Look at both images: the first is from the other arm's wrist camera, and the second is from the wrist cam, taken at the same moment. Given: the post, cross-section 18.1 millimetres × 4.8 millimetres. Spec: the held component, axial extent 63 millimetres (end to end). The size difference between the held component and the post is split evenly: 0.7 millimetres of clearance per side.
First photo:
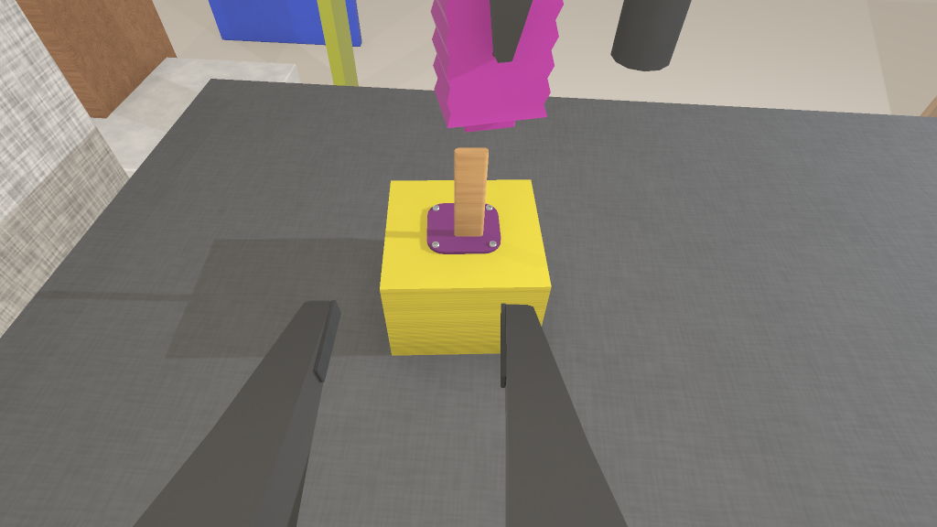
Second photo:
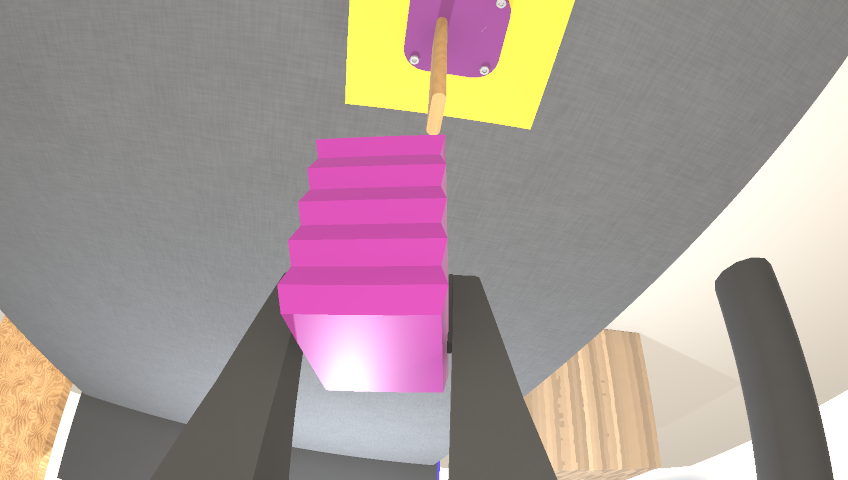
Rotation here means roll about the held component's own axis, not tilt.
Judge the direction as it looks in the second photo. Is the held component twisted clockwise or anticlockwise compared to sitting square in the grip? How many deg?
1° anticlockwise
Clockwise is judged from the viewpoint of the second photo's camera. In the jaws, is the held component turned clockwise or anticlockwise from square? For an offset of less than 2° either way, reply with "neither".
neither
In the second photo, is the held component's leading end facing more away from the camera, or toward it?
Away
